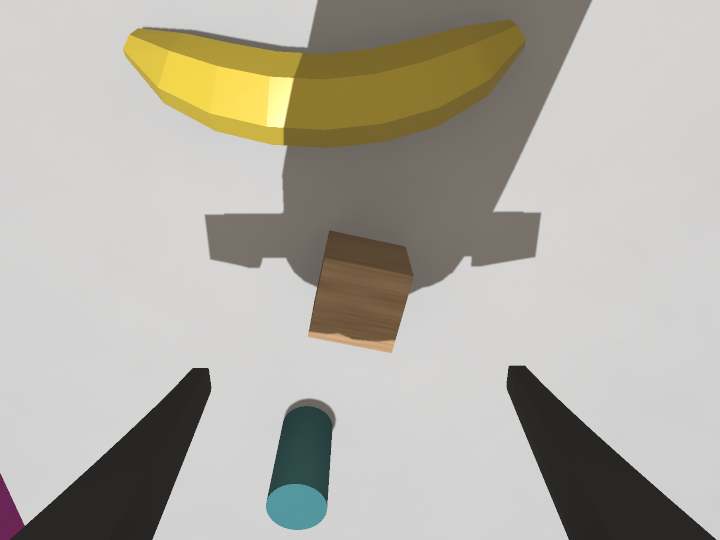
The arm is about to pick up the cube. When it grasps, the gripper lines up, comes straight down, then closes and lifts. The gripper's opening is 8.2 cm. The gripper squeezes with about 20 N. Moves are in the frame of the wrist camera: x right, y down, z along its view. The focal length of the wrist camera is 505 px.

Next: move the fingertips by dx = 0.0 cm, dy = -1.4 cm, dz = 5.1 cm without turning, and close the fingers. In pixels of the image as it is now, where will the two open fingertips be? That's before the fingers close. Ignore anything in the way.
(249, 310) and (467, 308)

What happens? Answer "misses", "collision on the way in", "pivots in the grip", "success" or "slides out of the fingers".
success
